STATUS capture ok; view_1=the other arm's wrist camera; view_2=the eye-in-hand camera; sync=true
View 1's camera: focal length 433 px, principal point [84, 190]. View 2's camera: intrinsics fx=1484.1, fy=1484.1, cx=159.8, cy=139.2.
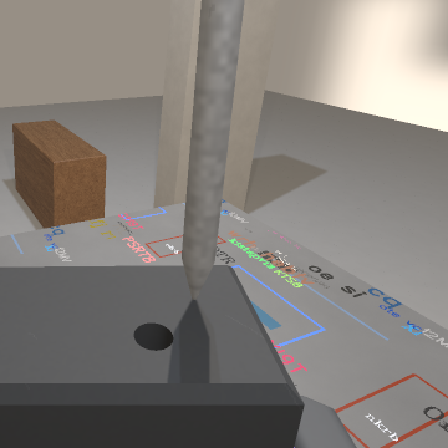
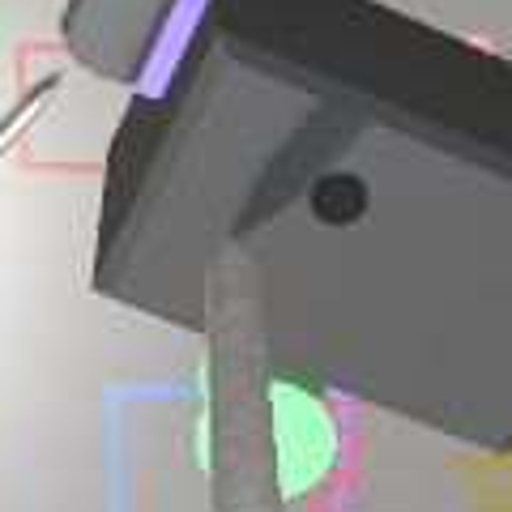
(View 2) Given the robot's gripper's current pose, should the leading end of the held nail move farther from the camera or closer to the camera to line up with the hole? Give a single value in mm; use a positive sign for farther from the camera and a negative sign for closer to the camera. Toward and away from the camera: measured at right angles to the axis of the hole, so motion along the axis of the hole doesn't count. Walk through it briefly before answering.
View 2: tip at [229, 241], hole at [339, 198]
View 1: tip at [194, 298], hole at [153, 336]
Let g be the gap along the axis, d the offset away from view 2's camera, and s the offset to the right in view 2
s ≈ -8.2 mm
In view 2 it looks 1.3 mm out along the axis: 0.43 g + 0.9 d + 0.08 s = 1.3
In view 1 it looks 4.8 mm out along the axis: 0.74 g + 0.49 d - 0.45 s = 4.8
Solving: g = 0.1 mm, d = 2.1 mm
So: -2.1
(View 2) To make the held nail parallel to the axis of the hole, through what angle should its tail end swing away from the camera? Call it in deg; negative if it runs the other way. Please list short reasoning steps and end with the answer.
If it were straight, the held nail would be seen about 27° from end-on
It's seen about 27° from end-on
Its tail end leans 27 - 27 = 0°
So: 0
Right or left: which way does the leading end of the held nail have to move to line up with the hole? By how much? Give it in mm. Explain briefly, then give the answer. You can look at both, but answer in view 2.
Tip at [229, 241], hole at [339, 198]
Gap along the axis ≈ 0.2 mm
Pushed straight in, it lands at [229, 240]
Its miss has a component of 114.2 px left
Scale that way ≈ 14.01 px/mm
Offset = 114.2 / 14.01 = 8.2 mm
So: Right, 8.2 mm
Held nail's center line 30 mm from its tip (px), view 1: [219, 33]
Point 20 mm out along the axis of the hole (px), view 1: [162, 160]
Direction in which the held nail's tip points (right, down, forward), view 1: [0.02, 0.92, 0.40]
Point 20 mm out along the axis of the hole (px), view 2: [372, 342]
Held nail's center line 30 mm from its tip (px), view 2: [245, 492]
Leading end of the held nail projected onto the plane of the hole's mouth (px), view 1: [194, 299]
